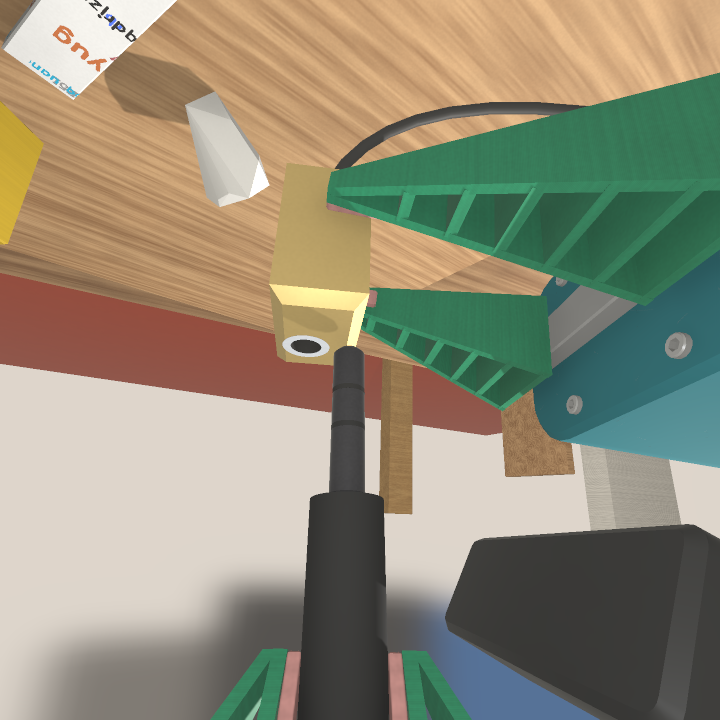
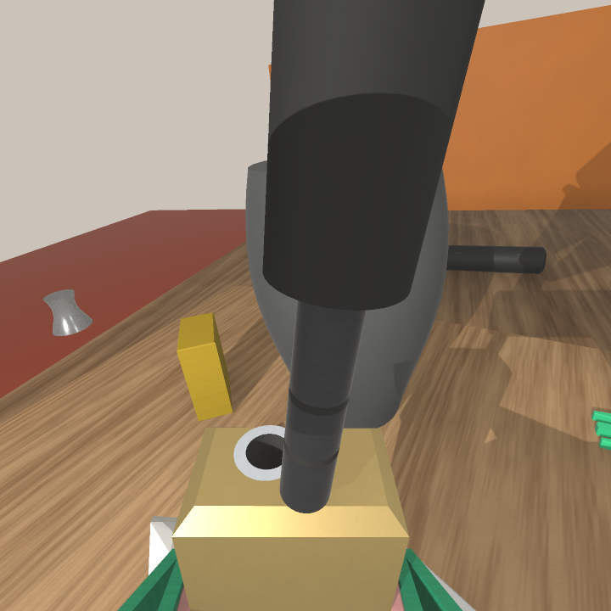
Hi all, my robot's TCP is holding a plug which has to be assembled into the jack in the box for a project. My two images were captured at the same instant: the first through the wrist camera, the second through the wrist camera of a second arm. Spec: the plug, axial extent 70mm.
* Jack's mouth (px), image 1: [306, 346]
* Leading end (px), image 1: [349, 351]
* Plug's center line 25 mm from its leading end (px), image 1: [347, 470]
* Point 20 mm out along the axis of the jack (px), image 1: [297, 435]
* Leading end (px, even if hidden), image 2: [304, 493]
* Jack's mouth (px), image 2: [268, 450]
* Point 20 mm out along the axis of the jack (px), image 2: [263, 339]
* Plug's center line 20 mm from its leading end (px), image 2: [322, 366]
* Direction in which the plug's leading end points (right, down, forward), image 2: [-0.09, 0.88, 0.47]
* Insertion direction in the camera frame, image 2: [-0.02, 0.89, 0.45]
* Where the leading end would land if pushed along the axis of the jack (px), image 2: [303, 508]
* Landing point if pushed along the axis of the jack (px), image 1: [349, 338]
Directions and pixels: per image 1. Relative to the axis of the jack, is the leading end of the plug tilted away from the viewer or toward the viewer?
Away
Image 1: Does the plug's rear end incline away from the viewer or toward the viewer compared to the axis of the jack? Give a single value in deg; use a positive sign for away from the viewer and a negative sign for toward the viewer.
-4
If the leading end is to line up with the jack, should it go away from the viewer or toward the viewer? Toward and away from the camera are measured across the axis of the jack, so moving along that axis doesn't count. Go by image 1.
Away
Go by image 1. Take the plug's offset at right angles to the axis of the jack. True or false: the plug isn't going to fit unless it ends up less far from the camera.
False
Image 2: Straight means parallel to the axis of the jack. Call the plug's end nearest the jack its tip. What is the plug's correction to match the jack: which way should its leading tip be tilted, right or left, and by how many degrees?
Right, 4 degrees
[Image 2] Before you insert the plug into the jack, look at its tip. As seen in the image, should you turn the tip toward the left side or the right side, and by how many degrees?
The right side, 4 degrees
